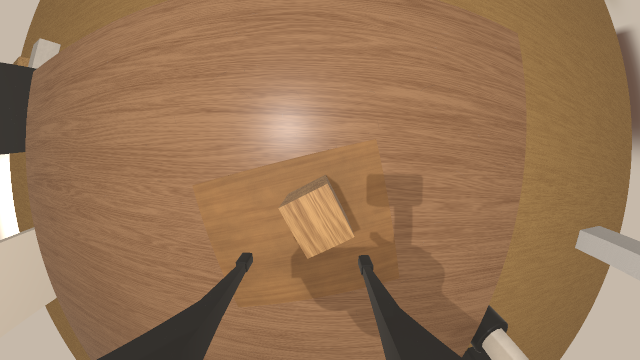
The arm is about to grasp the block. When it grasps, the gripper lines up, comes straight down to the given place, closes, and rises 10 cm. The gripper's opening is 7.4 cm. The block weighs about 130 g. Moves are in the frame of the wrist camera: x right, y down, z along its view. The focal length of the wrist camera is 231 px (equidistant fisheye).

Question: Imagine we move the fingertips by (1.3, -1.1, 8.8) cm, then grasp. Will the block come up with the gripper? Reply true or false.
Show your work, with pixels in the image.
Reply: Open fingertips: (287, 221) and (357, 221)
Their height above the table: 5.0 cm
Way in: clear.
The fingers overlap it by 2.2 cm from their tips.
Width at the pads: 6.2 cm
Once gripped, the pads press on it about 25° from head-on.
Weight: about 130 g
Center of mass: (317, 212), 0.5 cm horizontally from the middle of where it's gripped
The pads can hold that.
Answer: true

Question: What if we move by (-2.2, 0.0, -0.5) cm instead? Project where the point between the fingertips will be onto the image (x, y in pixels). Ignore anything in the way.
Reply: (271, 261)

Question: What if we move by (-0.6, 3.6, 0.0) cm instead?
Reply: (297, 304)

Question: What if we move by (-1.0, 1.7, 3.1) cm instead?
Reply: (295, 265)

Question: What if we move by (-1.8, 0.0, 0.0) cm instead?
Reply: (279, 259)
